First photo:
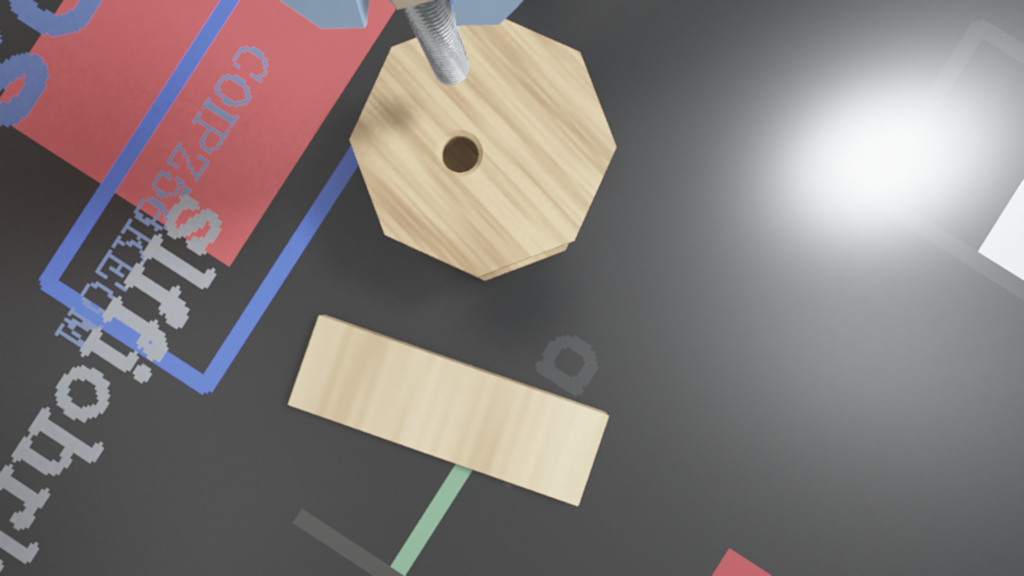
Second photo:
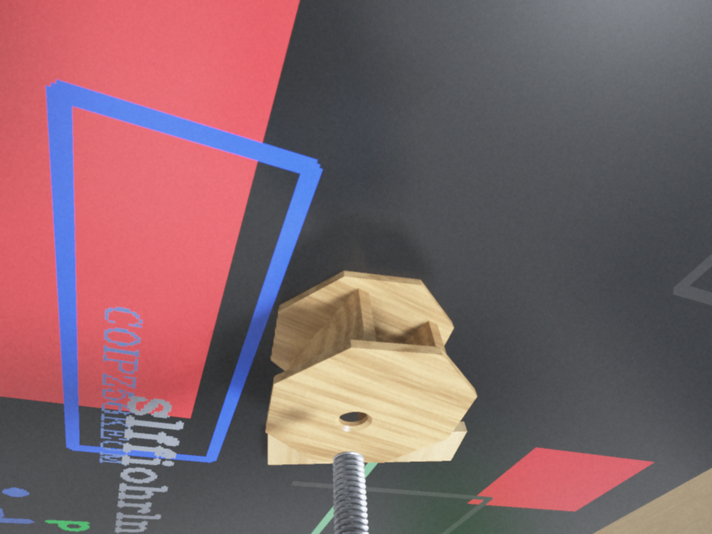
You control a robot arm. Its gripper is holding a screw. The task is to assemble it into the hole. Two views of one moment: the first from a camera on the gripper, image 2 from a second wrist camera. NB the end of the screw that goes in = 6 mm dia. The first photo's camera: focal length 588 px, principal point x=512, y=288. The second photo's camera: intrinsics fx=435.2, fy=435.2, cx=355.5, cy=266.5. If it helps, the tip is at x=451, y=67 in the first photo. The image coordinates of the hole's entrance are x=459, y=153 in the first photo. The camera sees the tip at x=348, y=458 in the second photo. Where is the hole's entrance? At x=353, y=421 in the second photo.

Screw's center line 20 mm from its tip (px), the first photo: x=426, y=3
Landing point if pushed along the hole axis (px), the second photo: x=343, y=397
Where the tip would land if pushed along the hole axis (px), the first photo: x=459, y=96

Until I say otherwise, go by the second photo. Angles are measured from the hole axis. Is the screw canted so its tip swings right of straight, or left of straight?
Right

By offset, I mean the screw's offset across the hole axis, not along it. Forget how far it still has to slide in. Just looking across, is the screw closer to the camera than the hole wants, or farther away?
closer

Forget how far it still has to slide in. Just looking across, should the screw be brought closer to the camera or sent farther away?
farther away
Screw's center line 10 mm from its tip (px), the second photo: x=350, y=515
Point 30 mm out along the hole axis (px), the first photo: x=435, y=95

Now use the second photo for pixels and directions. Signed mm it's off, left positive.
2 mm

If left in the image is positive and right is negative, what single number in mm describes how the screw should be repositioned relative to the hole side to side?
-2 mm

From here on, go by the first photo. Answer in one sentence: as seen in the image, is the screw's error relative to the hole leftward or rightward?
Its error is rightward.

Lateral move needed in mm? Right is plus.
-3 mm
